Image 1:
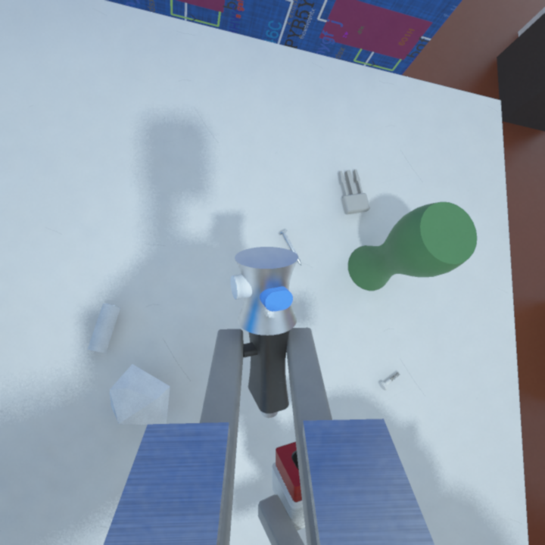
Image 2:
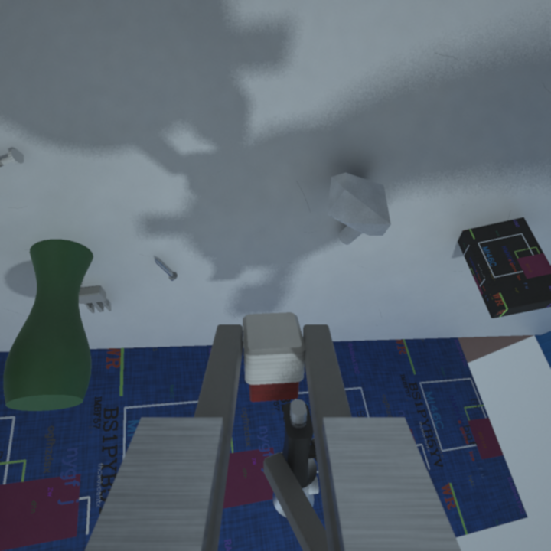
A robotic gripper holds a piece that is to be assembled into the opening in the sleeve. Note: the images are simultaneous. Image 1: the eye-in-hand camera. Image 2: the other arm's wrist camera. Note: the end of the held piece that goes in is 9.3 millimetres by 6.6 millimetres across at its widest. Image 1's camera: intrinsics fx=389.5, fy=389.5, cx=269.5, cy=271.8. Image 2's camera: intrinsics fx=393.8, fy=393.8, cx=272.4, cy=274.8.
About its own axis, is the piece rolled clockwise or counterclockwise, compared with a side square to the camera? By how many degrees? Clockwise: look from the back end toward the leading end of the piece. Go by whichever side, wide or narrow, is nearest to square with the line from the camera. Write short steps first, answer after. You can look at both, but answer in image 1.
Across its leading end, its midline runs from [260, 411] to [275, 407]
Square to the camera, that would run from [260, 410] to [276, 409]
So it's rolled about 21° counterclockwise
Answer: counterclockwise, 21°
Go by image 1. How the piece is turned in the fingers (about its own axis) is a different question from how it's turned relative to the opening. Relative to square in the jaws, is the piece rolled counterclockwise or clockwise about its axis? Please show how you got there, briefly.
Across its leading end, its midline runs from [260, 411] to [275, 407]
Square in the fingers, that would run from [260, 410] to [276, 409]
So it's rolled about 20° counterclockwise
Answer: counterclockwise
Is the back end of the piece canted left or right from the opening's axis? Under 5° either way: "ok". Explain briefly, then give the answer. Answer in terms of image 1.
Leading end at [268, 409]
50 mm back along its center line: [266, 295]
If it were straight, that would be at [266, 295]
The difference has a component of 0.3 px right
At about 2.88 px/mm, that's 0.3 / 2.88 = 0.1 mm
Its back end leans asin(0.1 / 50) = 0° that way
Answer: ok
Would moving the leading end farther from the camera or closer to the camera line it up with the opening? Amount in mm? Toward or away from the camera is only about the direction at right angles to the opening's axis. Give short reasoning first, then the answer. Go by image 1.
Image 1: leading end at [268, 409], opening at [303, 460]
Image 2: leading end at [298, 407], opening at [271, 380]
Let g be the gap along the axis, d the offset away from image 1's camera, and s the offset to the right in image 1
s ≈ -14.6 mm
In image 1 it looks 16.8 mm out along the axis: 0.67 g + 0.74 d + 0.04 s = 16.8
In image 2 it looks 11.1 mm out along the axis: 0.72 g - 0.6 d + 0.34 s = 11.1
Solving: g = 23.9 mm, d = 1.9 mm
Answer: closer, 1.9 mm
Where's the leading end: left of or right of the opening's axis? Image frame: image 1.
left
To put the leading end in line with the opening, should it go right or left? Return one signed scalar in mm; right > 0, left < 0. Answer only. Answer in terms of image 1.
14.6
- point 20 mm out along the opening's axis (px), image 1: [305, 422]
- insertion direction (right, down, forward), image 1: [0.01, 0.93, 0.38]
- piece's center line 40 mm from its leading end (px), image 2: [295, 467]
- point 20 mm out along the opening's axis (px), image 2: [271, 417]
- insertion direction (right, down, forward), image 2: [0.01, -0.88, -0.48]
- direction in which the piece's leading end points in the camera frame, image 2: [0.01, -0.88, -0.48]
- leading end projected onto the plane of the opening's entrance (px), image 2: [301, 364]
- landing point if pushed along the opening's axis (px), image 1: [268, 455]
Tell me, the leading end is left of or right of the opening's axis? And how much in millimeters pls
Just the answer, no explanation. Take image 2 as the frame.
right, 11.2 mm
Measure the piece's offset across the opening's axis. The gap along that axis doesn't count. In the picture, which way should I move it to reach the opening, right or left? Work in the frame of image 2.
left
